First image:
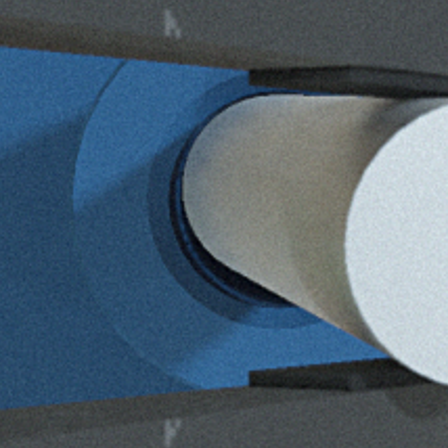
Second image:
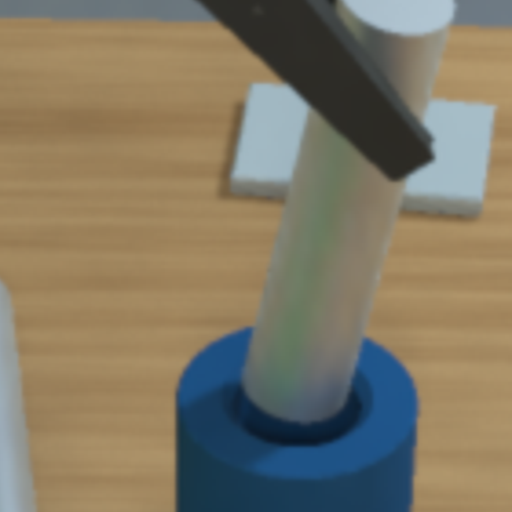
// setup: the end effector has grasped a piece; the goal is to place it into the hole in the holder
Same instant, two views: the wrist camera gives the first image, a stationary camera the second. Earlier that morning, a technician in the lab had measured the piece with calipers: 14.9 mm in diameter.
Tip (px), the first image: (275, 187)
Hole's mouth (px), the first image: (279, 199)
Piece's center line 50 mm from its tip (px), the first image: (409, 223)
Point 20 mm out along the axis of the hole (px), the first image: (279, 195)
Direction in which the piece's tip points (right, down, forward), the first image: [-0.30, -0.06, 0.95]
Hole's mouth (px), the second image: (297, 396)
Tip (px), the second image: (294, 384)
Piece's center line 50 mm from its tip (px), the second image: (367, 110)
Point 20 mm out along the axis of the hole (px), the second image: (301, 285)
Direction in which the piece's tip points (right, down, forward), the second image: [-0.22, 0.67, 0.71]
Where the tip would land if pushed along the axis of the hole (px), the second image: (294, 392)
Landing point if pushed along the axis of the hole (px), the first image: (275, 187)
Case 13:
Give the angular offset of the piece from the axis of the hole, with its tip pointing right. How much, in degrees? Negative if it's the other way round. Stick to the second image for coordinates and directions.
-10
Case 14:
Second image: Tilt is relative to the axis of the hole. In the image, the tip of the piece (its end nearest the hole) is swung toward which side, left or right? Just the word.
left
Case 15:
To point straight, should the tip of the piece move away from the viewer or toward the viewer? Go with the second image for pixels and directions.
toward
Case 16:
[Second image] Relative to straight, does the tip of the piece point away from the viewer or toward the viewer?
away
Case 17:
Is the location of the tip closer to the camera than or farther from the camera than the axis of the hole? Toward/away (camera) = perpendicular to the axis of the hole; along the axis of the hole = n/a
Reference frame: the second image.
Farther
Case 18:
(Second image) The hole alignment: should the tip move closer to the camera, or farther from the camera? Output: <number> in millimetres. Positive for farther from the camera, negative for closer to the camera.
-0.9
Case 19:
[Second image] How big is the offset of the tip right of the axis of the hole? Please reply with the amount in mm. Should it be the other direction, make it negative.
-0.4
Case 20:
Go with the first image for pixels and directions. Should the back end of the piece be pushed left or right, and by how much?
Left, 9°
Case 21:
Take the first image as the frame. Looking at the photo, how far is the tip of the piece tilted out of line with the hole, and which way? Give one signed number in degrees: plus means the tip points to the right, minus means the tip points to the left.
-9°
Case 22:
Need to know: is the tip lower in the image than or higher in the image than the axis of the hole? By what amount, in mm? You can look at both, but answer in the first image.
Higher, 1.0 mm
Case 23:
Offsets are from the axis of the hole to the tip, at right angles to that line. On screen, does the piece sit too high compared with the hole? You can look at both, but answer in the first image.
Yes
